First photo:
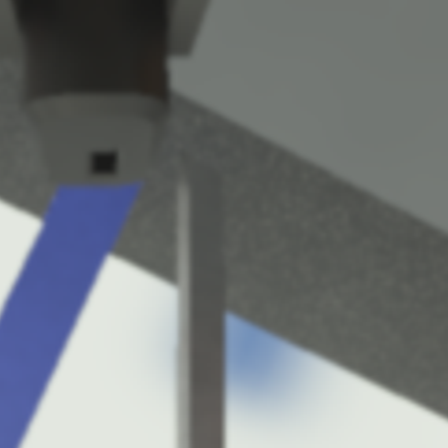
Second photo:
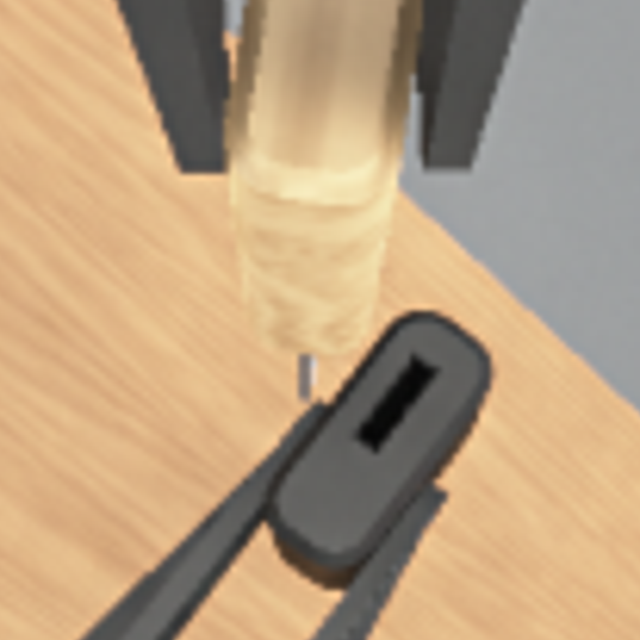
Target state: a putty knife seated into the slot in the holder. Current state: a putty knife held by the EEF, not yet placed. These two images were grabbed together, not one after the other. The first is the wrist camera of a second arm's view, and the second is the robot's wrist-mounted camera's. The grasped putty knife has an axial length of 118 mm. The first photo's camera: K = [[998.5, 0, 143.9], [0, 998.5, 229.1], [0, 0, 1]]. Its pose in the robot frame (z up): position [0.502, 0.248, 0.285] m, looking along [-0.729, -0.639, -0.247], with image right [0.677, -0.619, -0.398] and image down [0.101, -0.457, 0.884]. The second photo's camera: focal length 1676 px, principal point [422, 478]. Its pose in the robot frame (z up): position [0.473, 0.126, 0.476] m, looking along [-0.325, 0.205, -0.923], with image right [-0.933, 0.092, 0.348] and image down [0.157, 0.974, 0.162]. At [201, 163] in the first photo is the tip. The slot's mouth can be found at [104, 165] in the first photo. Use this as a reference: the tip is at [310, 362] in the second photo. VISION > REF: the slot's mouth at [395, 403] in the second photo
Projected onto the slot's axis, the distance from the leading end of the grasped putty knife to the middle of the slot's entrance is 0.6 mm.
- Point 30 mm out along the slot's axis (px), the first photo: [108, 380]
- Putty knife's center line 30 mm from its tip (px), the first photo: [202, 381]
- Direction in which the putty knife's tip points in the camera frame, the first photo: [0.01, -0.98, 0.19]
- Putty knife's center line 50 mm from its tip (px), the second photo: [314, 277]
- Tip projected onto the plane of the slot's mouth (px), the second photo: [311, 363]
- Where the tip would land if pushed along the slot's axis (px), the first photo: [201, 158]
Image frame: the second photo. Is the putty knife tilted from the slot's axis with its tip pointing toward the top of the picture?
Yes
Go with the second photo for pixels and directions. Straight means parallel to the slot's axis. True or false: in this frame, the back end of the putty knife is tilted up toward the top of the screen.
False
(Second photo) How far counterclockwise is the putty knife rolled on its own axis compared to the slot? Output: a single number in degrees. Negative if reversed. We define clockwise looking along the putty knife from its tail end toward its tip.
+28
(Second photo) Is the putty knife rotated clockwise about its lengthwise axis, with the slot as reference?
No
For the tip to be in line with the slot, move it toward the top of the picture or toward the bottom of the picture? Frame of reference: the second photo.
Down
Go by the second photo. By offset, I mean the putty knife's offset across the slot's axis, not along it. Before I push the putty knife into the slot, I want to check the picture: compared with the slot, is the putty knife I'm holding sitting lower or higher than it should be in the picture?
higher
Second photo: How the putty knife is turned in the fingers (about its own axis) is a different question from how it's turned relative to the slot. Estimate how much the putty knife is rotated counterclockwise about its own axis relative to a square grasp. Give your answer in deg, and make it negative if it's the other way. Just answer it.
-10
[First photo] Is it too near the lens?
Yes
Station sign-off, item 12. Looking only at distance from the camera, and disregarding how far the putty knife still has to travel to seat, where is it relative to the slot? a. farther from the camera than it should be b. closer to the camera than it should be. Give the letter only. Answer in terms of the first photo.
b
